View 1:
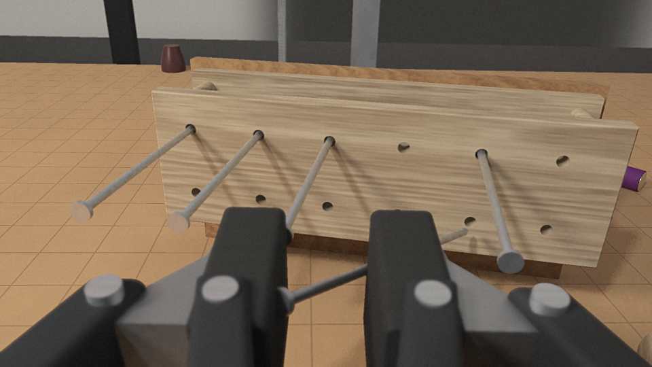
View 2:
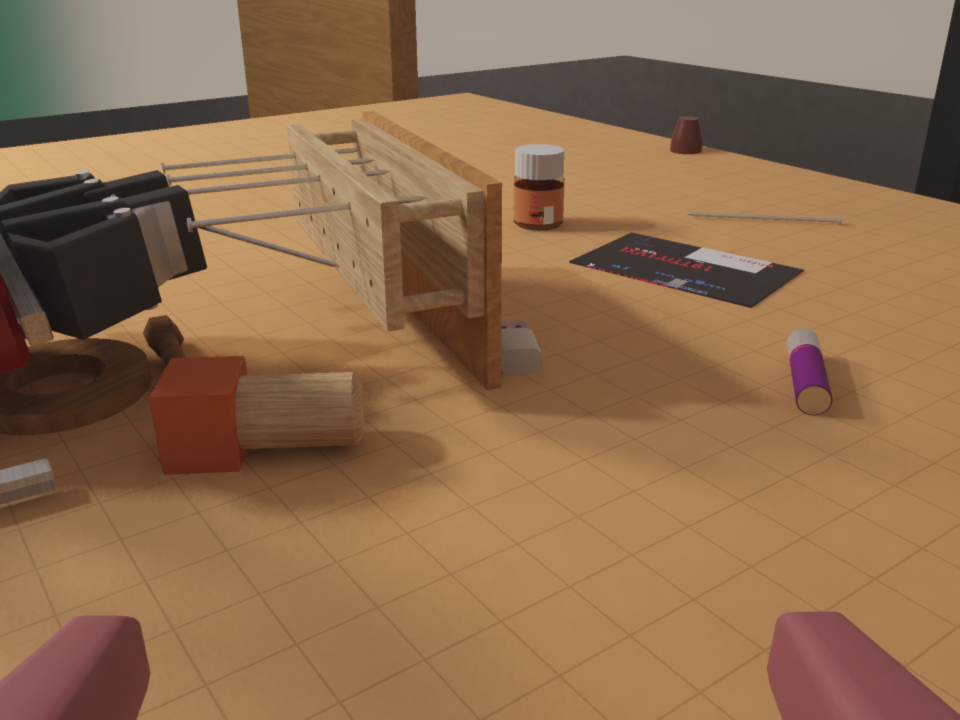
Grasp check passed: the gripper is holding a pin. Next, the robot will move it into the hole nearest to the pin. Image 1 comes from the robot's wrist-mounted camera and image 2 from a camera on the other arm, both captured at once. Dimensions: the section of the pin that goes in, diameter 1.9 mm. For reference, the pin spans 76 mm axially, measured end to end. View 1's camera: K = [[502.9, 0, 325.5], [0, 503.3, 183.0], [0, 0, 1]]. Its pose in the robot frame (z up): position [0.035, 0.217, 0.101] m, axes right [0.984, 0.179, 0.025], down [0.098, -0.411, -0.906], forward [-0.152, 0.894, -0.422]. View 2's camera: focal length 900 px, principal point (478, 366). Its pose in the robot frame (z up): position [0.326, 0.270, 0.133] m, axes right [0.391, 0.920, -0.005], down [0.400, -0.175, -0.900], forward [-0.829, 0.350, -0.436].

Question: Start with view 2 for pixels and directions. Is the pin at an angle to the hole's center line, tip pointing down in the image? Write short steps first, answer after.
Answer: Tip at (340, 266)
30 mm back along its center line: (250, 240)
If it were straight, that would be at (247, 279)
The difference has a component of 38.7 px up in the image
At about 3.17 px/mm, that's 38.7 / 3.17 = 12.2 mm
Its back end leans asin(12.2 / 30) = 24° that way, so its tip points down in the image
Final answer: yes
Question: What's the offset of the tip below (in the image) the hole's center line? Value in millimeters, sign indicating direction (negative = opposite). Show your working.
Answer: Tip at (340, 266), hole at (353, 264)
Gap along the axis ≈ 4.3 mm
Pushed straight in, it lands at (353, 264)
Its miss has a component of 0.3 px up in the image
Scale that way ≈ 3.08 px/mm
Offset = 0.3 / 3.08 = 0.1 mm
Final answer: -0.1
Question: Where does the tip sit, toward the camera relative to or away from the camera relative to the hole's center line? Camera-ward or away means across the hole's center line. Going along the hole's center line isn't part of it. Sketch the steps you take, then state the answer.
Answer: View 2: tip at (340, 266), hole at (353, 264)
View 1: tip at (468, 230), hole at (470, 222)
Let g be the gap along the axis, d the offset away from view 2's camera, and s the offset downward in view 2
s ≈ -0.1 mm
In view 2 it looks 4.4 mm out along the axis: 0.97 g + 0.24 d = 4.4
In view 1 it looks -0.9 mm across the axis (right is positive): -1.0 d + 0.07 s = -0.9
Solving: g = 4.3 mm, d = 0.9 mm
Final answer: away
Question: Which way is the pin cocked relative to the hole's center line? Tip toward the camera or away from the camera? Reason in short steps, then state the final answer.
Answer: If it were straight, the pin would be seen about 77° from end-on
It's seen about 97° from end-on
Its back end leans 97 - 77 = 20° away from the camera, so its tip points toward the camera
Final answer: toward
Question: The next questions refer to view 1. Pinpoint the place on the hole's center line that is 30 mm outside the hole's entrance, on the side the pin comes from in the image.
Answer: (481, 288)
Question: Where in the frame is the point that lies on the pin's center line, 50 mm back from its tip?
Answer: (371, 267)
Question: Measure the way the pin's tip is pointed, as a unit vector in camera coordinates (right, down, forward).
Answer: [0.58, -0.06, 0.81]
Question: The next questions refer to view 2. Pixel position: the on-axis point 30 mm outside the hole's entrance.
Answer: (261, 277)
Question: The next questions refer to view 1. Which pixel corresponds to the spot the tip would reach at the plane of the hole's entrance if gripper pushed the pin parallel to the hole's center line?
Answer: (466, 222)
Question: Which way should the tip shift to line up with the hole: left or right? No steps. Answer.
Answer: right
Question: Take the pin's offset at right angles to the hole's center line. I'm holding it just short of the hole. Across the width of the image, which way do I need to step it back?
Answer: To the right.
